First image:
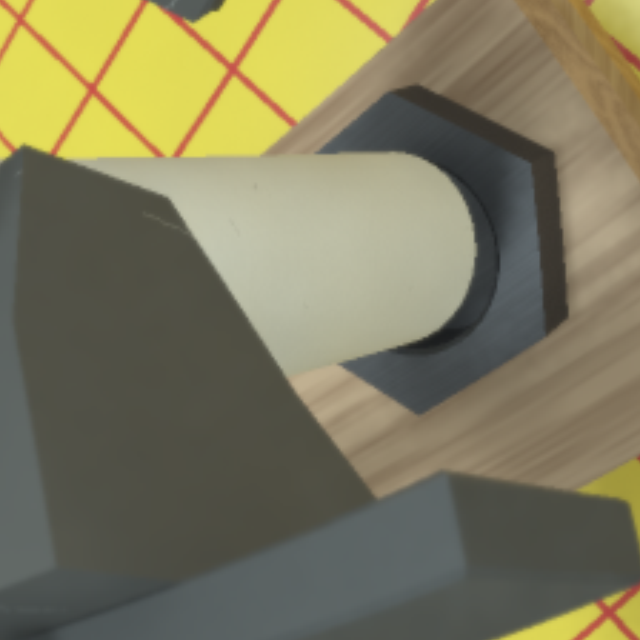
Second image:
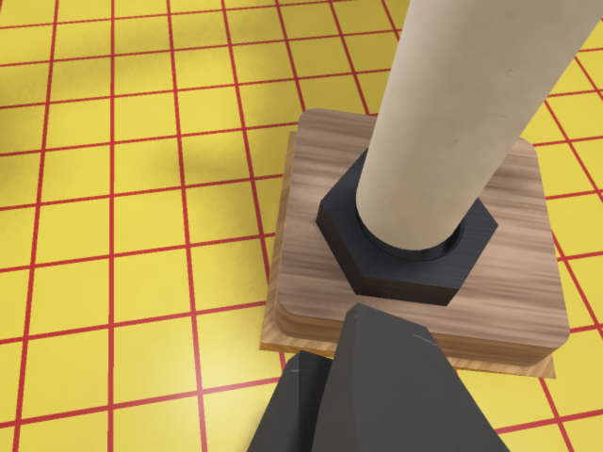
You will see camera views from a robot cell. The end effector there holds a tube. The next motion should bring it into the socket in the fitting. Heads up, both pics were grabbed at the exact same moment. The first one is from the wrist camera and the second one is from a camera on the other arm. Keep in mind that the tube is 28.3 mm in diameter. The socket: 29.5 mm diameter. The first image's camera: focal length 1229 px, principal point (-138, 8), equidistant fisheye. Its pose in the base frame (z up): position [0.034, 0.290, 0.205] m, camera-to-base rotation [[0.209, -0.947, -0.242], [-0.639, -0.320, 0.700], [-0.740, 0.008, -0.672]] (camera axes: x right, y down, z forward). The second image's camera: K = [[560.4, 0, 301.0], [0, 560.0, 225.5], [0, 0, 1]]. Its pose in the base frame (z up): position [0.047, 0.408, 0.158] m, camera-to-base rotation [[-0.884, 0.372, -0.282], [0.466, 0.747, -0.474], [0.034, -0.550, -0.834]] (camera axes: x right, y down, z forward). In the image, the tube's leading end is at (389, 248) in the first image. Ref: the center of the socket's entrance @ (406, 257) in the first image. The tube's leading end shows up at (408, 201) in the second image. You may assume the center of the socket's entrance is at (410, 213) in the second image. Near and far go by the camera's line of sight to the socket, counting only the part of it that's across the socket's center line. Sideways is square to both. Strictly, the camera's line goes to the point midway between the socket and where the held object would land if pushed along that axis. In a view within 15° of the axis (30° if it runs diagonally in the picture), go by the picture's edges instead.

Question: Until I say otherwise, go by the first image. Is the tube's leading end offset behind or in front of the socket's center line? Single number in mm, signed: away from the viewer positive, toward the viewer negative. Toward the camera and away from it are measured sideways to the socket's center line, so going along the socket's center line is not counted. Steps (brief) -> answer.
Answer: The first image: tip at (389, 248), socket at (406, 257)
The second image: tip at (408, 201), socket at (410, 213)
Let g be the gap along the axis, d the offset away from the first image's camera, and s the offset downward in the first image
s ≈ -2.3 mm
In the first image it looks 1.7 mm out along the axis: 0.48 g + 0.87 d + 0.01 s = 1.7
In the second image it looks -1.7 mm across the axis (right is positive): 0.98 d - 0.21 s = -1.7
Solving: g = 7.6 mm, d = -2.2 mm
So: -2.2
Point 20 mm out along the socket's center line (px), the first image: (344, 287)
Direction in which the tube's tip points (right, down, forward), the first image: [0.80, 0.08, 0.59]
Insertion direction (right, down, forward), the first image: [0.78, -0.05, 0.63]
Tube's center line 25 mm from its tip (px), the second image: (433, 149)
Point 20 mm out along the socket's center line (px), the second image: (431, 168)
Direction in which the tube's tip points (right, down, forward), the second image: [-0.05, 0.43, 0.90]
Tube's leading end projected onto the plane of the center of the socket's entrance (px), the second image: (401, 217)
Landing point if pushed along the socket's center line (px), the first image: (412, 238)
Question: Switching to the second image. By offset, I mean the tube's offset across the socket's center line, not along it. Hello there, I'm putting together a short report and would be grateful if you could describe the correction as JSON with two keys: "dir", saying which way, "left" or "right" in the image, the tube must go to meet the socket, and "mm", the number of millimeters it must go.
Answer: {"dir": "right", "mm": 1.7}
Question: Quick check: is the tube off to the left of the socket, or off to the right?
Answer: It's off to the left.
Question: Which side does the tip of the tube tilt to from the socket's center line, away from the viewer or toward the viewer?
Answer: Away
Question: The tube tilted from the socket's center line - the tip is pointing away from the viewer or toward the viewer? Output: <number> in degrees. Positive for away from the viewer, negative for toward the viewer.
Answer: 8
